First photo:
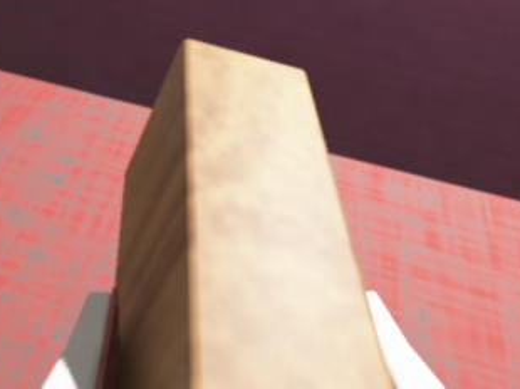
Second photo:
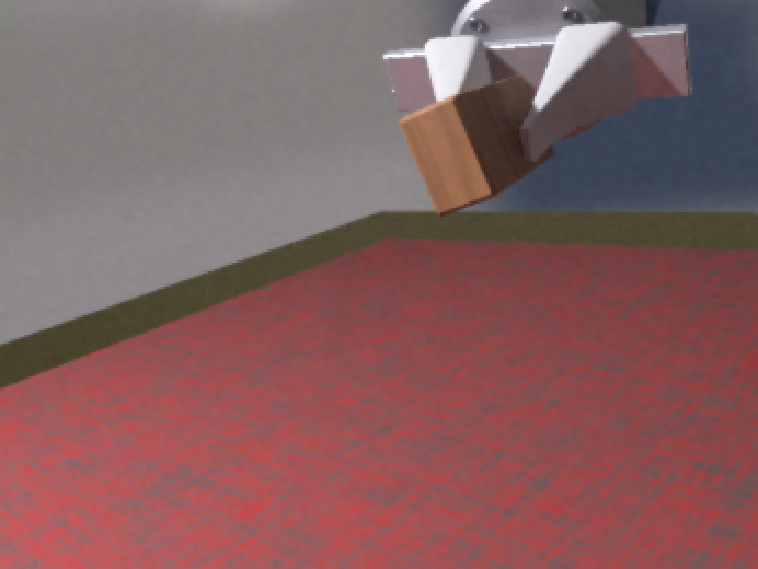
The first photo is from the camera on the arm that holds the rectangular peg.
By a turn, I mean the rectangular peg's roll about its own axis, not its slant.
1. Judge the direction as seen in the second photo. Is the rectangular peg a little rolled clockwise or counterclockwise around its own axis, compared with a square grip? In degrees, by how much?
Counterclockwise, 20 deg
